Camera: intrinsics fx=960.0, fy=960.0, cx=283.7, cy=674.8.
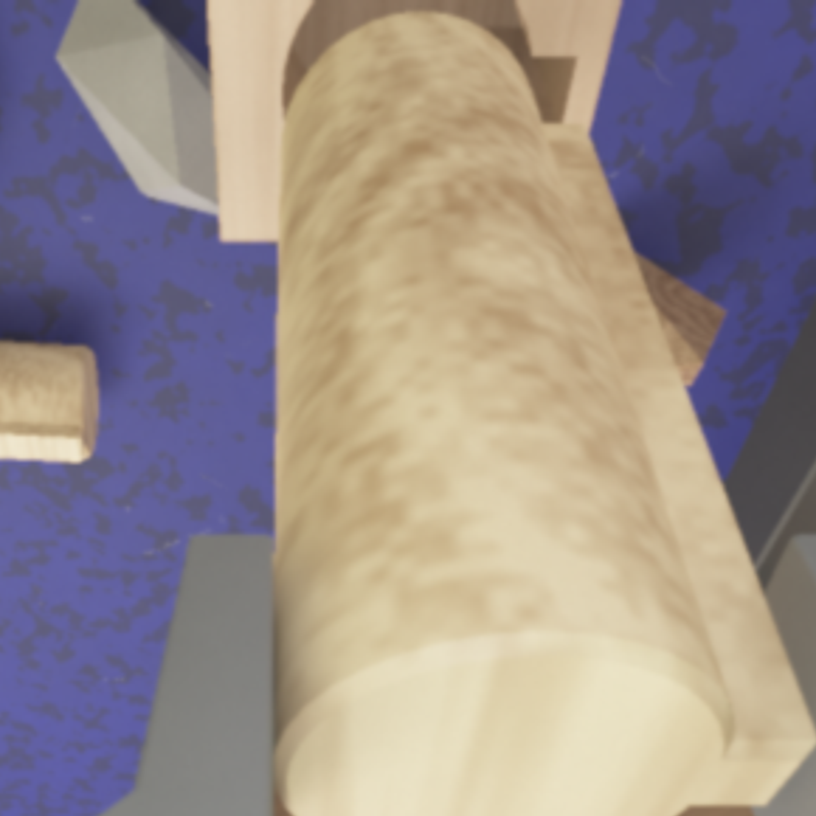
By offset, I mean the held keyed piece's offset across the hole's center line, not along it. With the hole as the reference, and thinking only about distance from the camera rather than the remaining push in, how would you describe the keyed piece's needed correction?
Closer to the camera
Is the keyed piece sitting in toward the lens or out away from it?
out
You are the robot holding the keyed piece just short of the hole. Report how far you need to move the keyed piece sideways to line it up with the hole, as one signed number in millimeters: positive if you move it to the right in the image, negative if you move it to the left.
+1.3 mm
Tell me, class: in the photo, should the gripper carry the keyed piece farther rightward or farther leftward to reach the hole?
It should carry it farther rightward.
